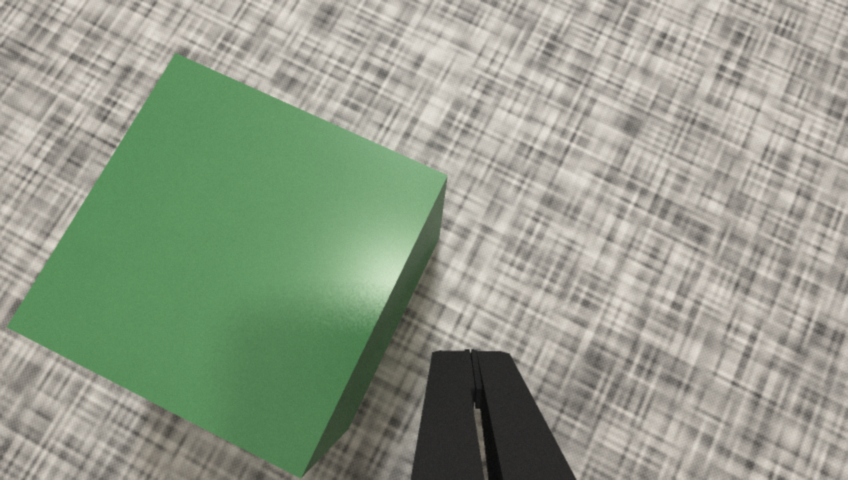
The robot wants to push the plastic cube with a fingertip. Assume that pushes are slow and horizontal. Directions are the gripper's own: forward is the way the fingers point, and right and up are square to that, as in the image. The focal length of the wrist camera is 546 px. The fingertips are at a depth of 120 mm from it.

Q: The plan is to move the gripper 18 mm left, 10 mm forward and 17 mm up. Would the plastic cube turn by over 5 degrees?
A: Yes

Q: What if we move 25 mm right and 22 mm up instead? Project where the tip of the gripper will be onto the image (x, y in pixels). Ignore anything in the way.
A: (596, 269)

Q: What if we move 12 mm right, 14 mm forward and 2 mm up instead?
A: (513, 323)

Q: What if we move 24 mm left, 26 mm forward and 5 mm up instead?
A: (371, 285)
